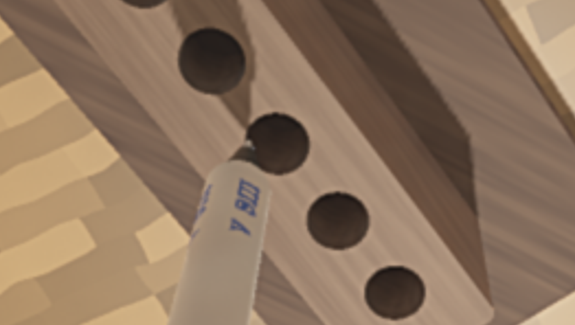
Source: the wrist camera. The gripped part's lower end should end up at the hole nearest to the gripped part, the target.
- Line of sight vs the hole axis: 22°
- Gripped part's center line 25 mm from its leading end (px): [237, 194]
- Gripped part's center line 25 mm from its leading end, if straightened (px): [237, 194]
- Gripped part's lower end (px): [248, 142]
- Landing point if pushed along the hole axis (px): [249, 136]
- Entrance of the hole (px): [277, 144]
